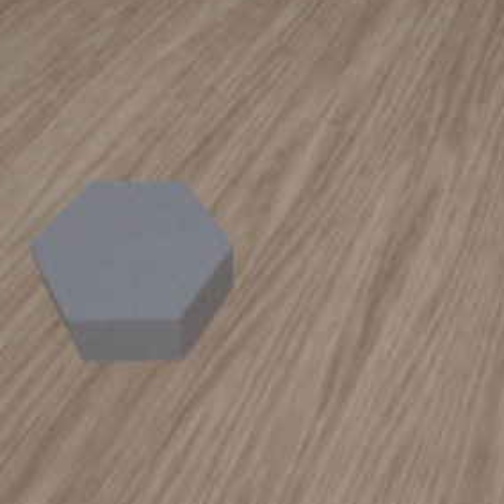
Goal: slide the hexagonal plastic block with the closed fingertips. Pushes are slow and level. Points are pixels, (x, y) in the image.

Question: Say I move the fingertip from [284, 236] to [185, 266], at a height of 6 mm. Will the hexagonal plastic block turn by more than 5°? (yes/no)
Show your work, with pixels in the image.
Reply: In the image, it goes mostly left.
The center of mass is at [136, 268]. Projected to the push's height, it's at [138, 277].
The push's line passes through the center of mass.
Pushing left, through the center of mass, slides it with almost no turn.
Answer: no
